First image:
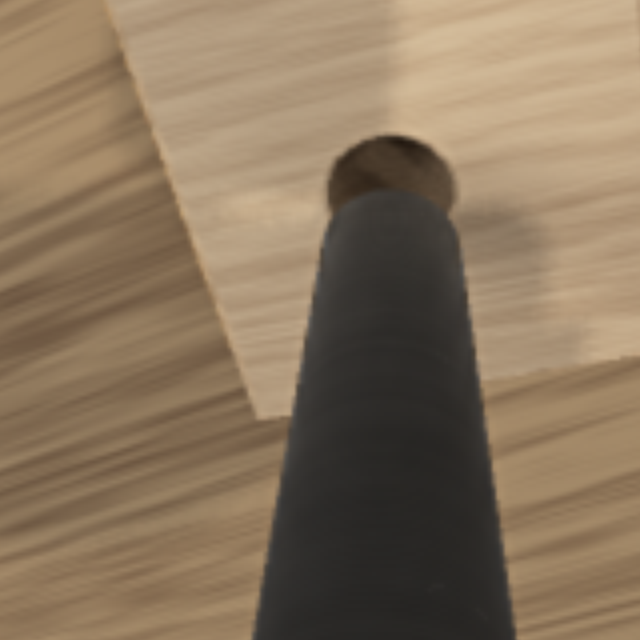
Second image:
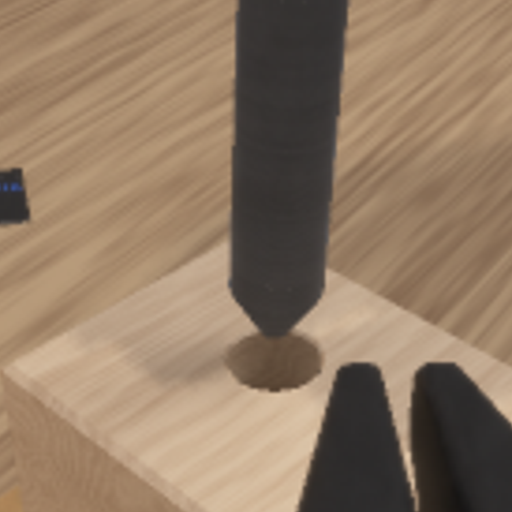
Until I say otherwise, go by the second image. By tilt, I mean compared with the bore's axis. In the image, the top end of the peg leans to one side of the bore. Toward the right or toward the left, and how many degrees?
Toward the right, 3°
